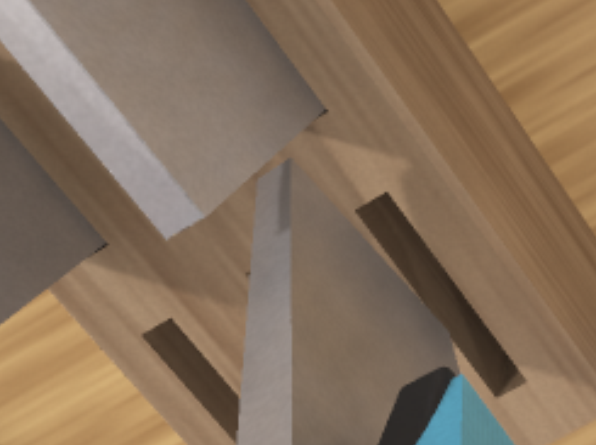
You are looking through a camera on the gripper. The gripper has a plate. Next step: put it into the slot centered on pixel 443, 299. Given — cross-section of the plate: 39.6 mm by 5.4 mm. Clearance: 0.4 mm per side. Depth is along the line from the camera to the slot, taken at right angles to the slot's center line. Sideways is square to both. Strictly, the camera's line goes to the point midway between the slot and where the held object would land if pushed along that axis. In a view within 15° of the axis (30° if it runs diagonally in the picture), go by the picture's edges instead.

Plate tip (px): [360, 260]
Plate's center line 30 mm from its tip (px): [378, 390]
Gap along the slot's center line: 7.6 mm
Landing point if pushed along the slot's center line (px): [374, 238]
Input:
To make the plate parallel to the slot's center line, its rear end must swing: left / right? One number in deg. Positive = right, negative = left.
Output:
-20
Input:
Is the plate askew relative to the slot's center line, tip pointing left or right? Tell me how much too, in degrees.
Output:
Left, 20 degrees
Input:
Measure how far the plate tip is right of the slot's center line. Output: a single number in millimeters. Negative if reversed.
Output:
-14.2
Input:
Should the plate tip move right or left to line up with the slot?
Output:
Right
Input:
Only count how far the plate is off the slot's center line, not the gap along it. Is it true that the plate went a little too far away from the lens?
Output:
No
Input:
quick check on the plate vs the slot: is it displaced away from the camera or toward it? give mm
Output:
toward the camera, 4.9 mm
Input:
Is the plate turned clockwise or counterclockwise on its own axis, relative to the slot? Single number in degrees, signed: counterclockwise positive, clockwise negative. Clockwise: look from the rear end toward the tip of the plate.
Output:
-1
